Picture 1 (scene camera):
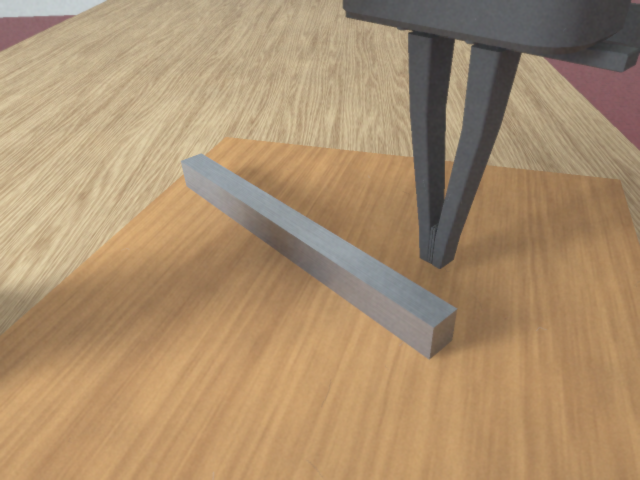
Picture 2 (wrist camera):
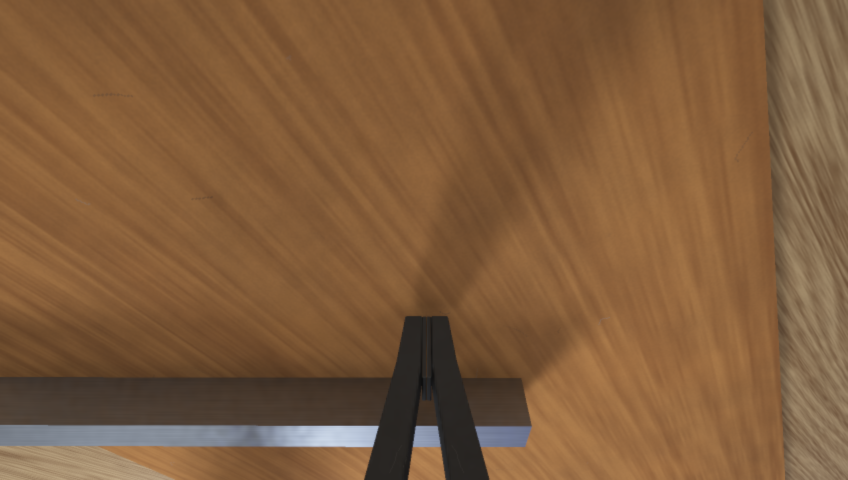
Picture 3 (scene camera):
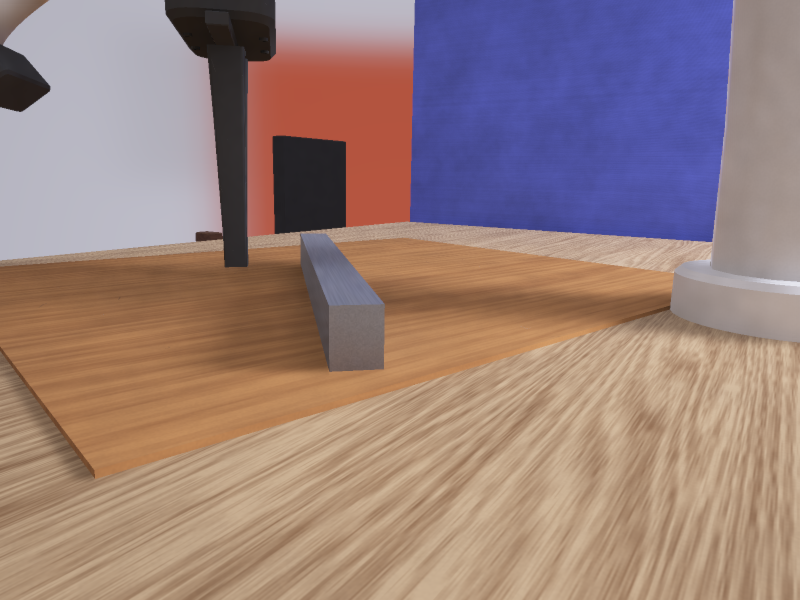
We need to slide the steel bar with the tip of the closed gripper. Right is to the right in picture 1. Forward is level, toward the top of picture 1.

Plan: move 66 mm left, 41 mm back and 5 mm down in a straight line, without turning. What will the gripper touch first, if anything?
The steel bar
